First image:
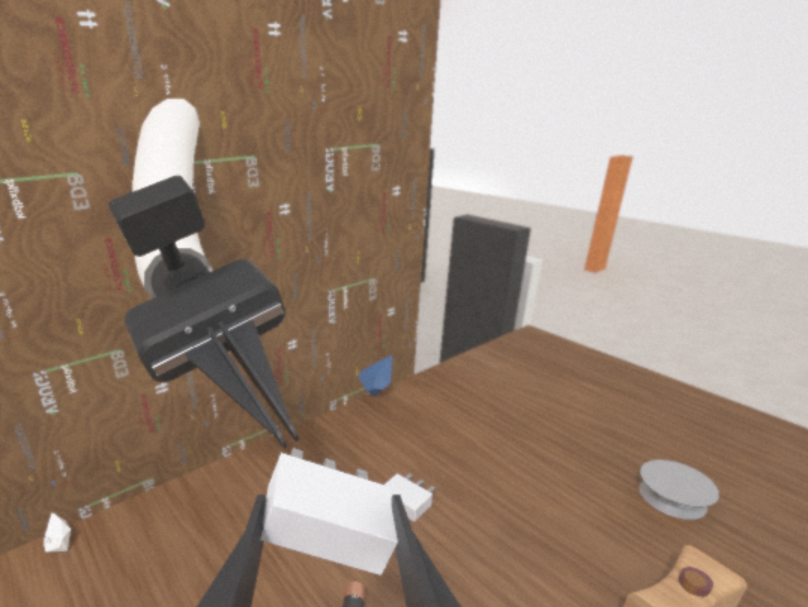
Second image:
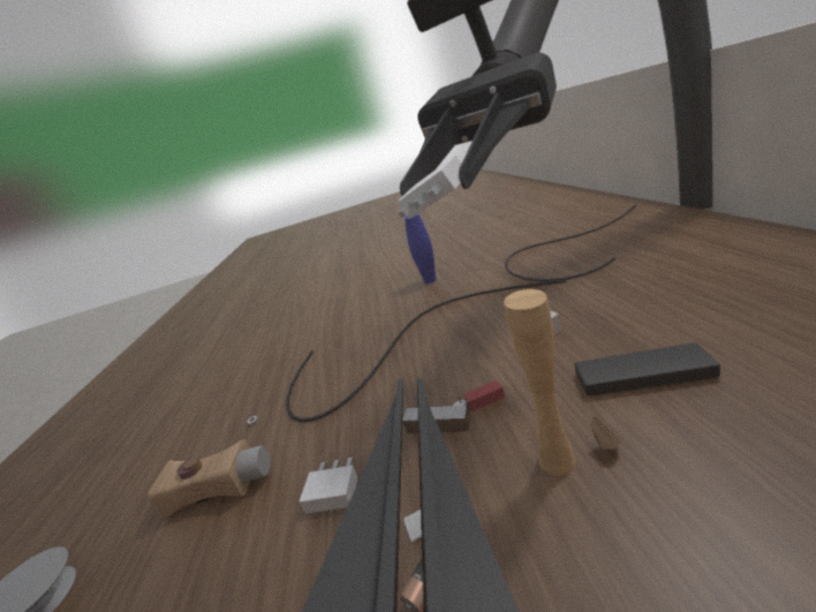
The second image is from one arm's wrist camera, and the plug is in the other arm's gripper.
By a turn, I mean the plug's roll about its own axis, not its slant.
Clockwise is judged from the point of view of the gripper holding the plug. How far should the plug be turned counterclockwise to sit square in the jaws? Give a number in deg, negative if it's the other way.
20
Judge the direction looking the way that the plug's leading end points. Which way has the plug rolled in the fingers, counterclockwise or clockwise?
clockwise
